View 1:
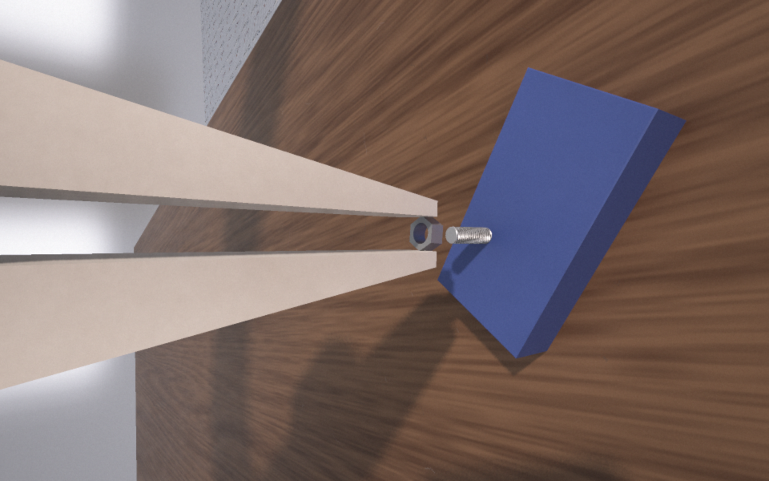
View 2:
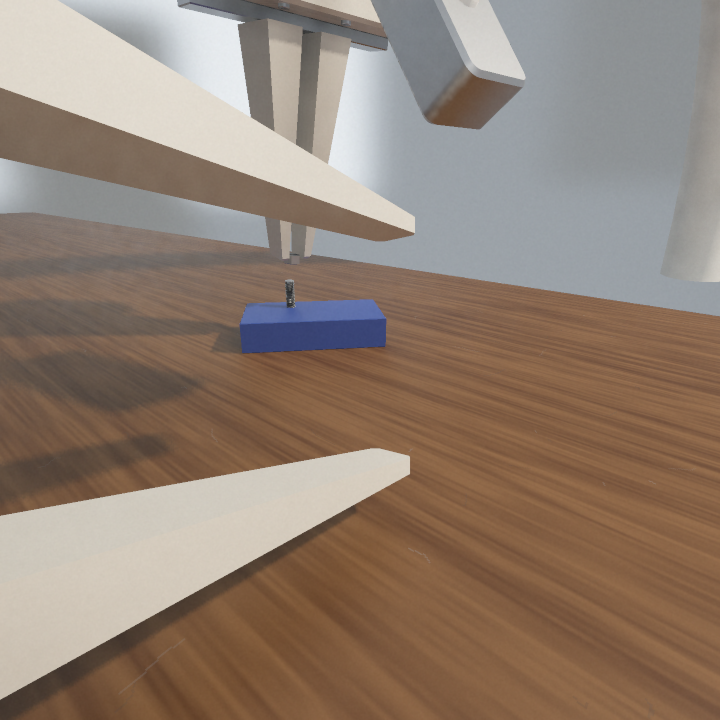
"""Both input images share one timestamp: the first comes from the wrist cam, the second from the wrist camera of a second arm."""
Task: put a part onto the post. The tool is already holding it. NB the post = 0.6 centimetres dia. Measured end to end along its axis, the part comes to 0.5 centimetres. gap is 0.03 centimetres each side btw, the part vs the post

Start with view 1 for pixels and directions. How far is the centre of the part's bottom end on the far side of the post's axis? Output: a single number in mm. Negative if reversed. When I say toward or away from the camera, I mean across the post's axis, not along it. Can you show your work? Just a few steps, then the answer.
View 1: leading end at (432, 234), post at (451, 235)
View 2: leading end at (291, 262), post at (289, 280)
Let g be the gap along the axis, d the offset away from view 1's camera, and s the offset downward in view 1
s ≈ -0.1 mm
In view 1 it looks 5.9 mm out along the axis: 0.72 g + 0.7 d = 5.9
In view 2 it looks 10.8 mm out along the axis: 0.98 g + 0.18 d - 0.1 s = 10.8
Solving: g = 11.7 mm, d = -3.6 mm
=> -3.6

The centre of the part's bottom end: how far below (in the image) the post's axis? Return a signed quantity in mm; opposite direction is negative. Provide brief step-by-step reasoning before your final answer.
Leading end at (432, 234), post at (451, 235)
Gap along the axis ≈ 11.7 mm
Pushed straight on, it lands at (458, 234)
Its miss has a component of 0.4 px up in the image
Scale that way ≈ 2.97 px/mm
Offset = 0.4 / 2.97 = 0.1 mm
=> -0.1
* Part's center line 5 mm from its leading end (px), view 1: (420, 233)
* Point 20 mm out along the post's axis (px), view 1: (404, 234)
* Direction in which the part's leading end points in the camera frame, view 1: [0.77, 0.07, 0.63]
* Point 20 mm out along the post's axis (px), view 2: (287, 248)
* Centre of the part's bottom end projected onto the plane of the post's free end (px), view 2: (292, 281)
